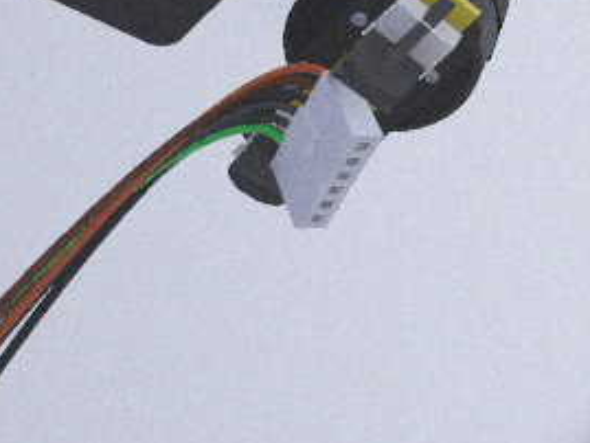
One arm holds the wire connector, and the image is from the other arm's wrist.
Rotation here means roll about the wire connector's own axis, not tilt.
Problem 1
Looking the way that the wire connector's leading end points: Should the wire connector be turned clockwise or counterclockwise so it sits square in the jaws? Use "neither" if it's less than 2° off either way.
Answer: Counterclockwise

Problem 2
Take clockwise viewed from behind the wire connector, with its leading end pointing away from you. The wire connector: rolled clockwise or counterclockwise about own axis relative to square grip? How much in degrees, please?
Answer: 17° clockwise
